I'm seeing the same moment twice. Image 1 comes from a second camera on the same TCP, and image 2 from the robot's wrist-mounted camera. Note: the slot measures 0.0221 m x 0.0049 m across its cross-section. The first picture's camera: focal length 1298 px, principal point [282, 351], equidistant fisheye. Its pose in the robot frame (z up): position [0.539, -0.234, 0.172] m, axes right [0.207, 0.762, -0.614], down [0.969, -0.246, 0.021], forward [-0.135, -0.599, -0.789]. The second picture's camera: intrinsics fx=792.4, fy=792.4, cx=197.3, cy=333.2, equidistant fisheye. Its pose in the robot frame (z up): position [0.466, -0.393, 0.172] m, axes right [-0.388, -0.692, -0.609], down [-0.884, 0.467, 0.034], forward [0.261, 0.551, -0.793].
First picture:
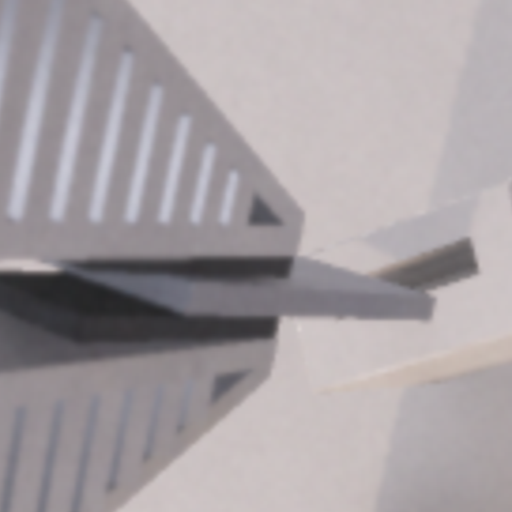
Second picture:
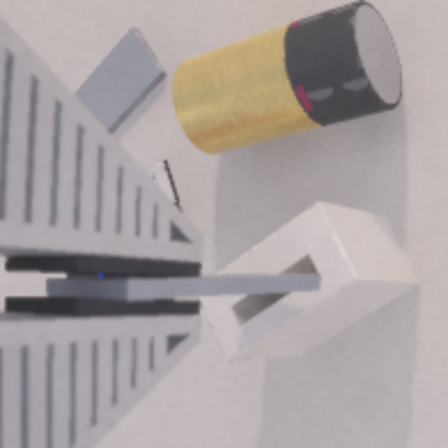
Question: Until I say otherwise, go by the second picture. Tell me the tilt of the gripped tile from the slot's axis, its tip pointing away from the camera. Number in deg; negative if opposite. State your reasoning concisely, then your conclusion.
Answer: If it were straight, the gripped tile would be seen about 32° from end-on
It's seen about 37° from end-on
Its tail end leans 37 - 32 = 5° farther from the camera, so its tip points closer to the camera
So: -5
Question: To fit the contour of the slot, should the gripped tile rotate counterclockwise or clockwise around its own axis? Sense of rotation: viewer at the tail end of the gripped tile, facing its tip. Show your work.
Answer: Across its tip, its midline runs from [279, 289] to [279, 274]
Matched to the slot, that would run from [283, 288] to [276, 275]
So it's rolled about 31° clockwise
So: counterclockwise
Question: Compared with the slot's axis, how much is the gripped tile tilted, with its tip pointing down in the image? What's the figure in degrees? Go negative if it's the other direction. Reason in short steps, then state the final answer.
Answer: Tip at [279, 281]
50 mm back along its center line: [86, 288]
If it were straight, that would be at [106, 275]
The difference has a component of 13.4 px down in the image
At about 6.5 px/mm, that's 13.4 / 6.5 = 2.1 mm
Its tail end leans asin(2.1 / 50) = 2° that way, so its tip points up in the image
So: -2
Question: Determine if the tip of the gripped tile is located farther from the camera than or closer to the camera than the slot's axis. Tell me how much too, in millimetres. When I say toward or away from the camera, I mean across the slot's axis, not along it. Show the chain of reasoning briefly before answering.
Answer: The second picture: tip at [279, 281], slot at [273, 290]
The first picture: tip at [365, 287], slot at [402, 280]
Let g be the gap along the axis, d the offset away from the second picture's camera, and s the offset downward in the second picture
s ≈ -1.9 mm
In the second picture it looks -1.3 mm out along the axis: 0.53 g + 0.85 d + 0.01 s = -1.3
In the first picture it looks 4.6 mm out along the axis: 0.54 g - 0.82 d - 0.19 s = 4.6
Solving: g = 2.9 mm, d = -3.3 mm
So: closer, 3.3 mm
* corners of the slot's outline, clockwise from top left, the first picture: [330, 285], [470, 236], [480, 274], [337, 321]
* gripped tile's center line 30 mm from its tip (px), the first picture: [230, 277]
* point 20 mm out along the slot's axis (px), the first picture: [307, 276]
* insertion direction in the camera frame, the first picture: [0.61, -0.02, 0.79]
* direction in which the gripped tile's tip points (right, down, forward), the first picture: [0.53, -0.01, 0.84]
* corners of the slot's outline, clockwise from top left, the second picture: [230, 306], [308, 253], [319, 274], [239, 326]
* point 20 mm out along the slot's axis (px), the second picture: [216, 289]
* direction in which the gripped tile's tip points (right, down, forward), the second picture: [0.68, -0.07, 0.73]
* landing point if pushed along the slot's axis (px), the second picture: [287, 282]
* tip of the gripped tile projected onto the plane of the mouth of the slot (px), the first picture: [378, 287]
